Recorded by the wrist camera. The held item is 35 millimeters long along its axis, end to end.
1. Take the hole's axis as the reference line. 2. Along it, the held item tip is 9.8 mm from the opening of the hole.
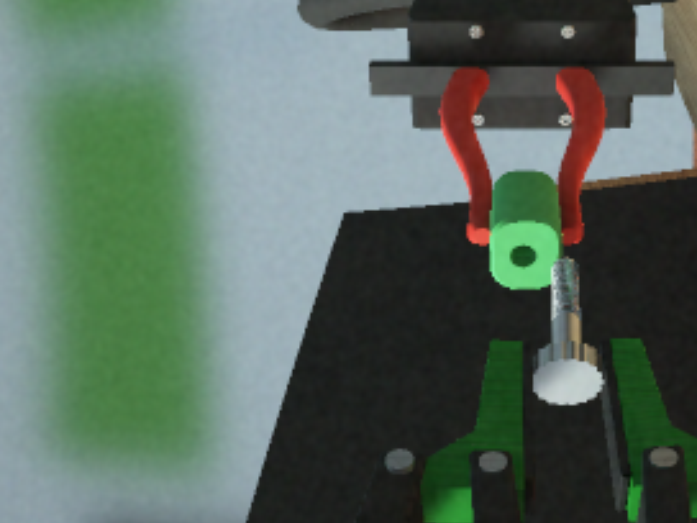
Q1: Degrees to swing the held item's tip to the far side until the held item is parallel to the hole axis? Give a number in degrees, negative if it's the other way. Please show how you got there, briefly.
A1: If it were straight, the held item would be seen about 36° from end-on
It's seen about 41° from end-on
Its back end leans 41 - 36 = 5° to the far side, so its tip points to the near side
Final answer: 5

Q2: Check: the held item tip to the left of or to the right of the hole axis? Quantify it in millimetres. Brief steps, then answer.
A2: Tip at (565, 267), hole at (523, 256)
Gap along the axis ≈ 9.8 mm
Pushed straight in, it lands at (562, 243)
Its miss has a component of 40.5 px right
Scale that way ≈ 4.15 px/mm
Offset = 40.5 / 4.15 = 9.8 mm
Final answer: right, 9.8 mm

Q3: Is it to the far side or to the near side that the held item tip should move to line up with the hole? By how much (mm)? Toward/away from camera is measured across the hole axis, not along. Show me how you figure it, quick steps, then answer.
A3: Tip at (565, 267), hole at (523, 256)
Gap along the axis ≈ 9.8 mm
Pushed straight in, it lands at (562, 243)
Its miss has a component of 10.9 px to the near side
Scale that way ≈ 3.37 px/mm
Offset = 10.9 / 3.37 = 3.2 mm
Final answer: far side, 3.2 mm

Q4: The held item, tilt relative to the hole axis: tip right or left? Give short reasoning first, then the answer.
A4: Tip at (565, 267)
30 mm back along its center line: (566, 363)
If it were straight, that would be at (573, 354)
The difference has a component of 6.7 px left
At about 5.03 px/mm, that's 6.7 / 5.03 = 1.3 mm
Its back end leans asin(1.3 / 30) = 2° that way, so its tip points right
Final answer: right

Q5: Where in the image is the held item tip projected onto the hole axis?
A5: (523, 280)
